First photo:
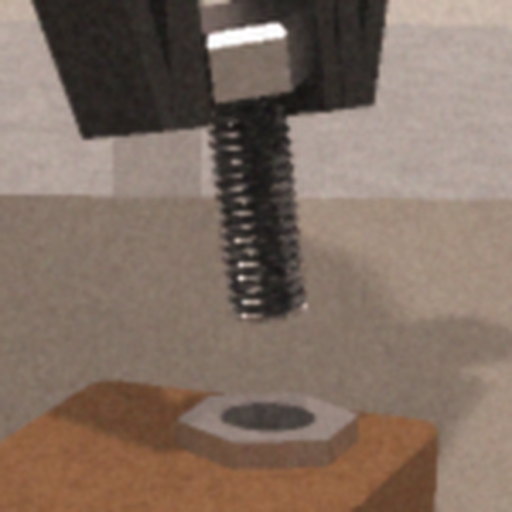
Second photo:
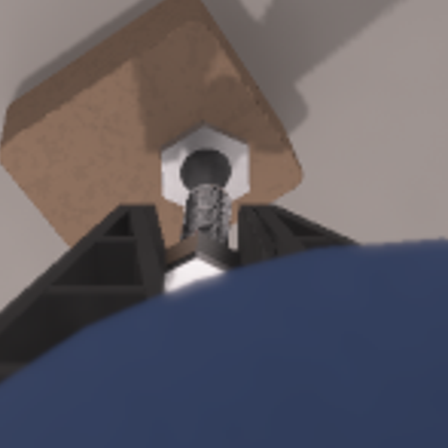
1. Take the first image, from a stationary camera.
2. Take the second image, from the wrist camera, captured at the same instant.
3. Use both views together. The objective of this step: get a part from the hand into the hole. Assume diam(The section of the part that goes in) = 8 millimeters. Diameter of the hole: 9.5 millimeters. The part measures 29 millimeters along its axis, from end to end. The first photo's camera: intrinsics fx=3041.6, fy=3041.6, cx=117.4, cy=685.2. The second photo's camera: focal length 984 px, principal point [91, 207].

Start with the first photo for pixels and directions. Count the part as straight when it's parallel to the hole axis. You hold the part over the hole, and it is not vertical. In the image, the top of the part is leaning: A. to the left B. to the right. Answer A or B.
A

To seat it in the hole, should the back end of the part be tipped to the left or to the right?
right

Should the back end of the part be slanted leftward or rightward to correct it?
It should be slanted rightward.

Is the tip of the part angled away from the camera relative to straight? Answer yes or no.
yes

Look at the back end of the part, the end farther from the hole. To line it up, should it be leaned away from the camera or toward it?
Away

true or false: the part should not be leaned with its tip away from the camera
true
